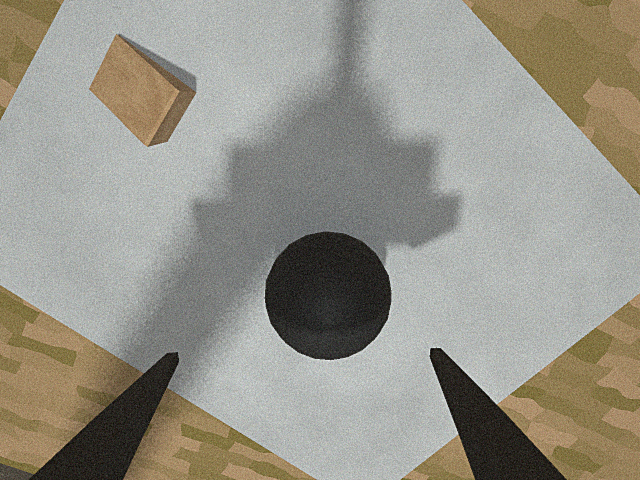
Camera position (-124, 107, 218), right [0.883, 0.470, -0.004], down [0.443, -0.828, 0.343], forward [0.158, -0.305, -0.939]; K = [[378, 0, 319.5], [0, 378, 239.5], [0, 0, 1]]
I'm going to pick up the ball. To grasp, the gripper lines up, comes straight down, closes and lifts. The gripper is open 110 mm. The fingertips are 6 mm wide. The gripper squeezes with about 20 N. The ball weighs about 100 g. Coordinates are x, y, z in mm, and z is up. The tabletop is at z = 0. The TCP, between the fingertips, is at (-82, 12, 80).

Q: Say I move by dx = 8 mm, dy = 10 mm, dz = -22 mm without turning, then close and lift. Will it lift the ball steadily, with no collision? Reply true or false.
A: false

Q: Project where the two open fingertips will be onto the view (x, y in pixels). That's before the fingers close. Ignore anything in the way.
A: (218, 318) and (443, 314)

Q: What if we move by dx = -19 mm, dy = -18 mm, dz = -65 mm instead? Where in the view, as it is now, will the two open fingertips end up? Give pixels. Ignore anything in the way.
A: (175, 298) and (357, 295)

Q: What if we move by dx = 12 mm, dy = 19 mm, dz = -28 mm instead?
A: (234, 302) and (456, 297)

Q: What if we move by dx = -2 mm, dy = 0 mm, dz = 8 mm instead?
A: (167, 366) and (431, 362)

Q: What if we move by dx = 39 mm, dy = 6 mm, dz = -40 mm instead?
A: (275, 331) and (476, 327)

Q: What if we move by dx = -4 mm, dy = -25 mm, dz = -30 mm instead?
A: (175, 352) and (381, 348)

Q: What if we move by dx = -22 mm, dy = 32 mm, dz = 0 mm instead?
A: (156, 276) and (429, 271)

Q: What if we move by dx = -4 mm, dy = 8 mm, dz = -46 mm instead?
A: (207, 289) and (409, 285)
